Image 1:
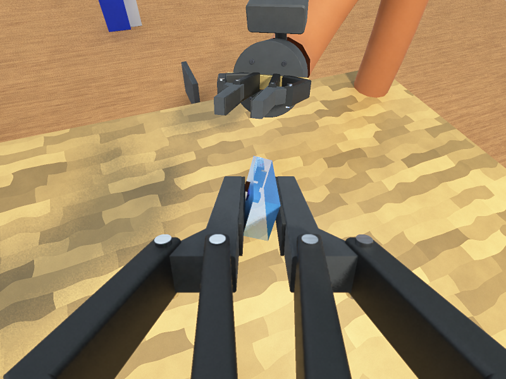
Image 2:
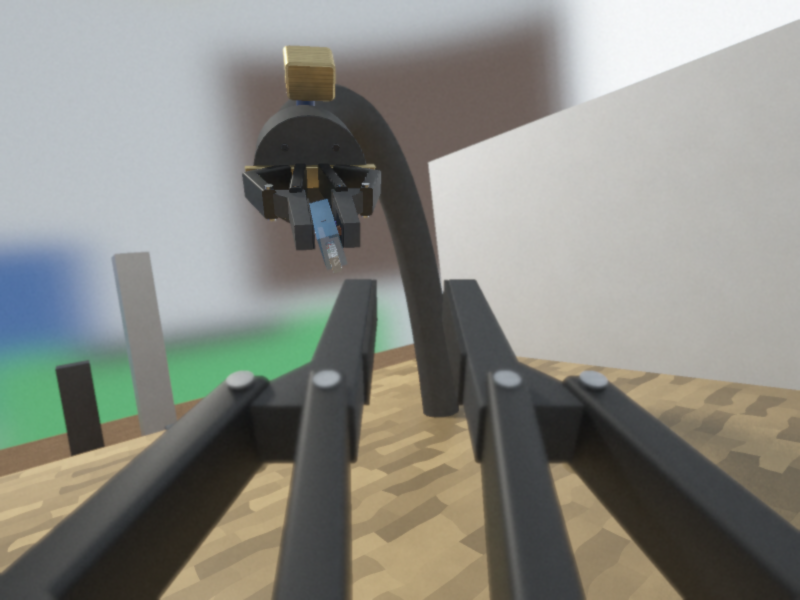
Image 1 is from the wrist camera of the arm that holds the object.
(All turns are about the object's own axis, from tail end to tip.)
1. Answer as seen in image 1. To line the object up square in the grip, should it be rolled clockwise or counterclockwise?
counterclockwise
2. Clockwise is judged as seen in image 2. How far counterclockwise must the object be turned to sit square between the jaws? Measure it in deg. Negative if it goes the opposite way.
-15
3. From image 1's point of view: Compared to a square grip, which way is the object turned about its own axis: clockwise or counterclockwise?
clockwise
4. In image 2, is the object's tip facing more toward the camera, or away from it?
toward
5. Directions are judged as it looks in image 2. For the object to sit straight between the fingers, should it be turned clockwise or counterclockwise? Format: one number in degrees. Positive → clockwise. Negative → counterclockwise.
+15
